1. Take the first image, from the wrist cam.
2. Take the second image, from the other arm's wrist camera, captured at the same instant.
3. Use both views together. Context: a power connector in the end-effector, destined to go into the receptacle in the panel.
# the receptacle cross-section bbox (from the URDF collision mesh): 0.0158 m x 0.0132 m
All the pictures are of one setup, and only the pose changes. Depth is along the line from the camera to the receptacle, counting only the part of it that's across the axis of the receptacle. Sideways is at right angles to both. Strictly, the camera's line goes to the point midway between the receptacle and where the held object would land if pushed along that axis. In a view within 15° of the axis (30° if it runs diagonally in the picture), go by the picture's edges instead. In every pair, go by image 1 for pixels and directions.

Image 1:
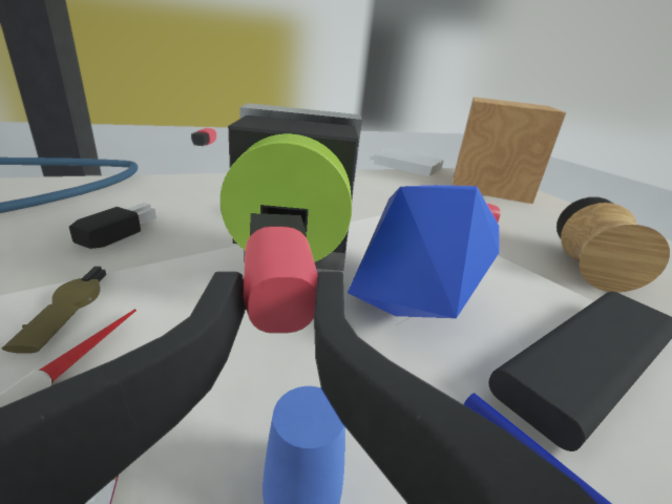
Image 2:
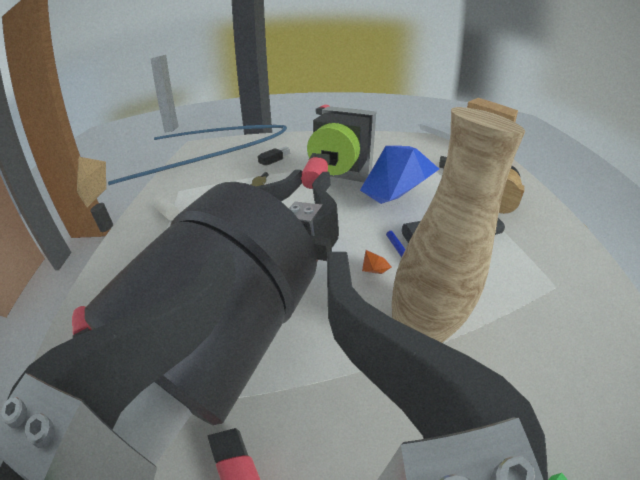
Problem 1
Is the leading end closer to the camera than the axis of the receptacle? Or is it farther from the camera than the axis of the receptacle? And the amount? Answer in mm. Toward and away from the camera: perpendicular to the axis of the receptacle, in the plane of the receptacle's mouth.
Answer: closer, 6.3 mm
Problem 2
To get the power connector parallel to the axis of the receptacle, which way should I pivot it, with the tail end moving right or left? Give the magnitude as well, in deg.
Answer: left, 11°
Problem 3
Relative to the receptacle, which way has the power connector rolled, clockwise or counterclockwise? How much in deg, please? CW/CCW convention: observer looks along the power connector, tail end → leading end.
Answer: clockwise, 2°
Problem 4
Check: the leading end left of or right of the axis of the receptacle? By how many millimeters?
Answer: left, 2.0 mm
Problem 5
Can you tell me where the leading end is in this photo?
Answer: (275, 232)
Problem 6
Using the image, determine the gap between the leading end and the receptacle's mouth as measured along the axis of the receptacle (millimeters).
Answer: 21.1 mm

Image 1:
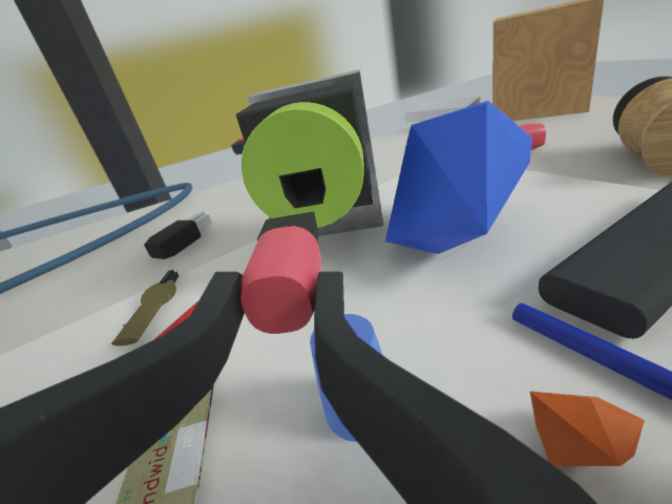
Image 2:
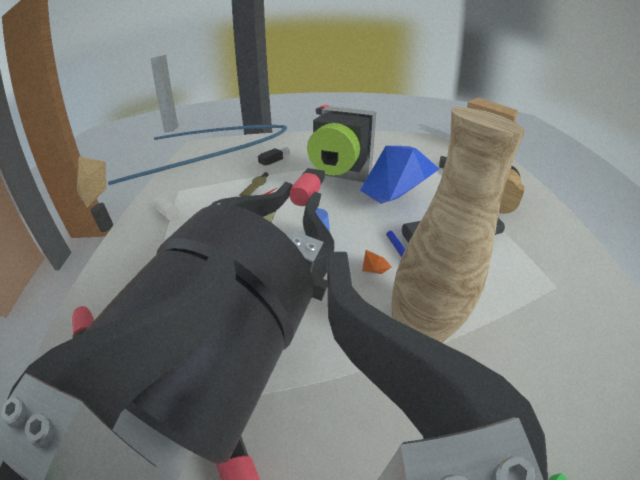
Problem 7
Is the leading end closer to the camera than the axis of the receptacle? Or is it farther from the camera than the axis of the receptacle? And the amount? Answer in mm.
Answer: farther, 0.3 mm
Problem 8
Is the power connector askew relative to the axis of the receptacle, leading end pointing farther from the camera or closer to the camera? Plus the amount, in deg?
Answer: farther, 4°
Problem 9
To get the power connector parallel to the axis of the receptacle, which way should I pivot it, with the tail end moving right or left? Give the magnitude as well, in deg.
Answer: left, 2°
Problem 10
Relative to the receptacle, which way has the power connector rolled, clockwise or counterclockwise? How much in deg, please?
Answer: clockwise, 1°
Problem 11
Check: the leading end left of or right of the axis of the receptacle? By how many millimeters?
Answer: right, 2.0 mm
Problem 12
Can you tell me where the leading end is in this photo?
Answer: (294, 233)
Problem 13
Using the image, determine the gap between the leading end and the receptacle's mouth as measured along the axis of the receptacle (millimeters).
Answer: 36.3 mm

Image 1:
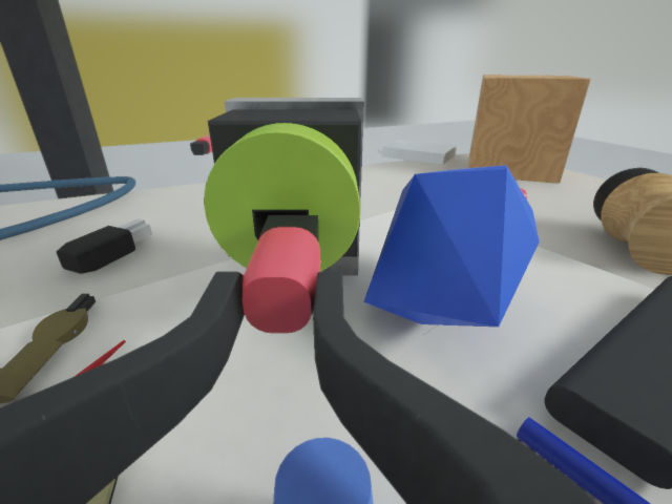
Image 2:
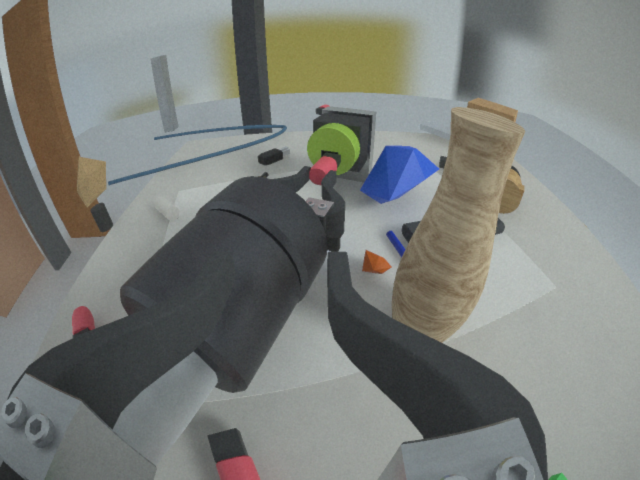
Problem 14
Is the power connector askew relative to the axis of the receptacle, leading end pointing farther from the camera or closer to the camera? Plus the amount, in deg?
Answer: 0°
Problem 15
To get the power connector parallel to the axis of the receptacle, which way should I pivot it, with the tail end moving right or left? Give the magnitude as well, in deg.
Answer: 0°
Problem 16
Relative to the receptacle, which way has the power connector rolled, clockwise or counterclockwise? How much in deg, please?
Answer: 0°
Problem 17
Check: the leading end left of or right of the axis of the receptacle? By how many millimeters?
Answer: right, 4.0 mm
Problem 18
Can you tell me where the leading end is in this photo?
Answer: (294, 233)
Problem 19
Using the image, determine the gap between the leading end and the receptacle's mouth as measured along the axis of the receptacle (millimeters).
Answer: 0.8 mm

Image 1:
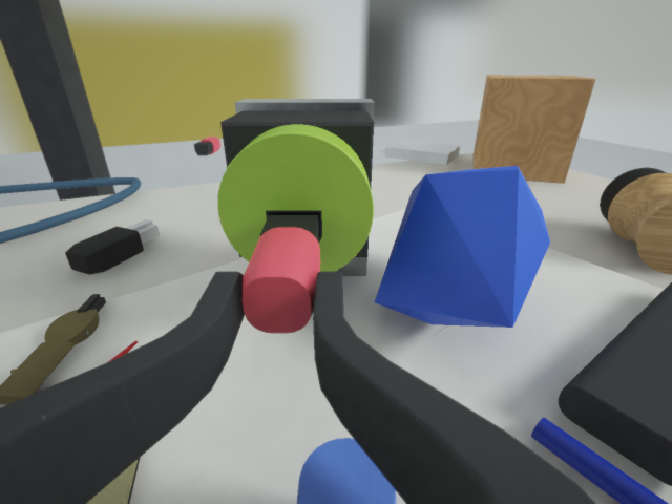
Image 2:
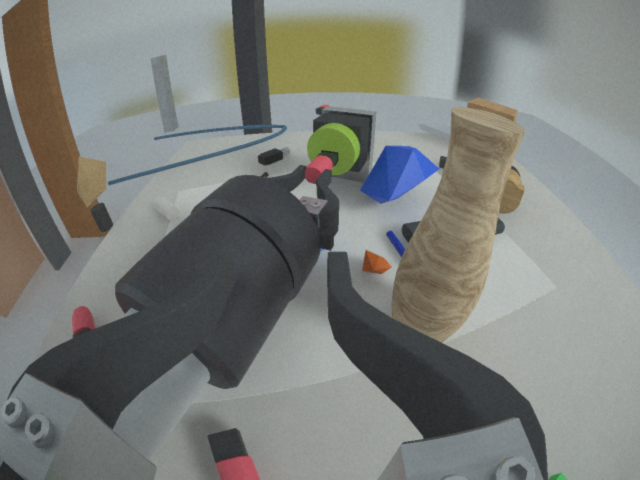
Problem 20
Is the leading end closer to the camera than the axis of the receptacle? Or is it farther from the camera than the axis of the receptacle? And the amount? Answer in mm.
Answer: 0.0 mm
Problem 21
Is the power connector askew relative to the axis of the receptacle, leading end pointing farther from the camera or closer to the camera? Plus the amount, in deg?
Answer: 0°
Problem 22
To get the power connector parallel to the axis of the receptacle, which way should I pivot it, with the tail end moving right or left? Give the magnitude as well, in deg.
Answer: 0°
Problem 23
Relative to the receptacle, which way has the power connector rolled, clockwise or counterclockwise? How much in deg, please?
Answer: 0°
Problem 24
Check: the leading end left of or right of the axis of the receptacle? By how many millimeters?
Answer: 0.0 mm
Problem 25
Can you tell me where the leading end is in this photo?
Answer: (294, 233)
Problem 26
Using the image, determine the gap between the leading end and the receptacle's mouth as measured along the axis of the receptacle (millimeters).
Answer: 1.0 mm

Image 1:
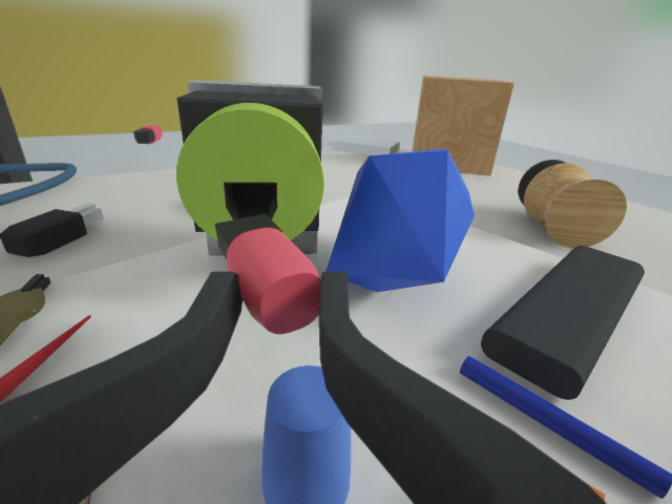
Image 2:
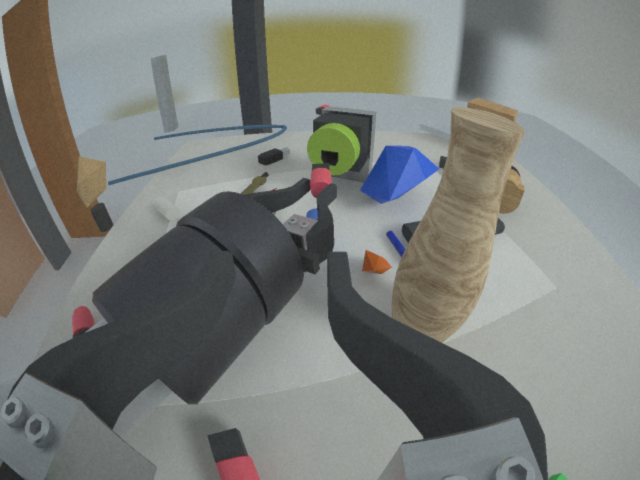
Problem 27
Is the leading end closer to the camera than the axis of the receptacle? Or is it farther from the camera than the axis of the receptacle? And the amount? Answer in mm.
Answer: farther, 4.9 mm
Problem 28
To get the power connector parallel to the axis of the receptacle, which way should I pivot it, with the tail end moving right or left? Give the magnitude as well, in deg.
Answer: left, 21°
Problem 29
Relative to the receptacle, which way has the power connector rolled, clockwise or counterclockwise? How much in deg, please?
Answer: counterclockwise, 3°
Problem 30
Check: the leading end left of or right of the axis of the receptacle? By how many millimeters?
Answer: left, 0.6 mm
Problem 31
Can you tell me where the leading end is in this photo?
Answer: (243, 237)
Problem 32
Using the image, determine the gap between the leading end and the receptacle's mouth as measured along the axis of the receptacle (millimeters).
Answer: 17.3 mm

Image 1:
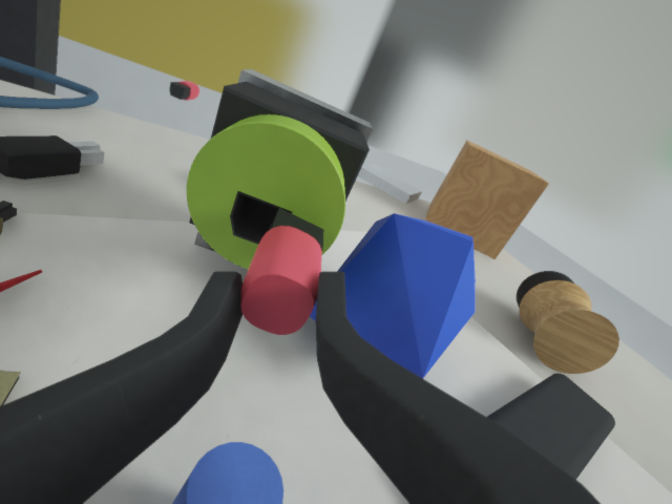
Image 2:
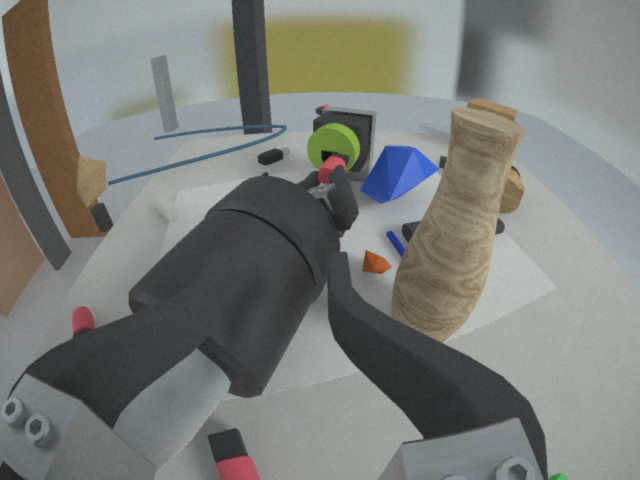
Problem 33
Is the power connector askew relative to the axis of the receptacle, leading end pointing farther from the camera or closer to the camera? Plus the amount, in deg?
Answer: farther, 1°
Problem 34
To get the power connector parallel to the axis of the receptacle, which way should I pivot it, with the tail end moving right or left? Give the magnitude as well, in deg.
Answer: left, 1°
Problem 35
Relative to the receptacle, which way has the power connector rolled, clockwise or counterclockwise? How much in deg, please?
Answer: clockwise, 5°
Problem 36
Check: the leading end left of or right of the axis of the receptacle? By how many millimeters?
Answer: right, 11.4 mm
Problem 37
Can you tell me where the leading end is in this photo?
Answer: (293, 234)
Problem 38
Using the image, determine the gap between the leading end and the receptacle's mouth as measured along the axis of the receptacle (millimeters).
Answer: 0.3 mm
